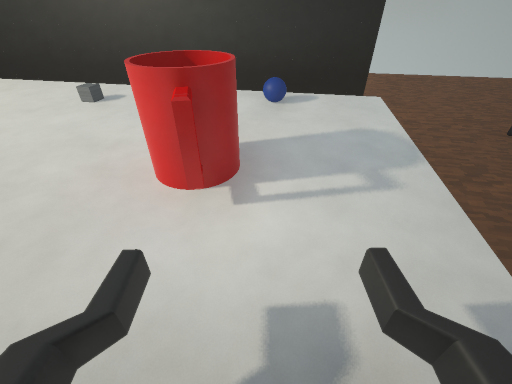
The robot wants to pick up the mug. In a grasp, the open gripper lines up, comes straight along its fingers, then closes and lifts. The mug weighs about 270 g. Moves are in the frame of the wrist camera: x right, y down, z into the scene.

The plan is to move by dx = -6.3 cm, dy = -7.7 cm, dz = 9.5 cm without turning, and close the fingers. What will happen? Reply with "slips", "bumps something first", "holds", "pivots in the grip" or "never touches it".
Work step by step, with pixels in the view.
Open fingertips: [120, 136] and [237, 136]
Their height above the table: 4.9 cm
Way in: clear.
The fingers overlap it by 3.4 cm from their tips.
Width at the pads: 3.0 cm
Once gripped, the pads press on it head-on.
Weight: about 270 g
Center of mass: [192, 128]
The pads can hold that.
Answer: holds
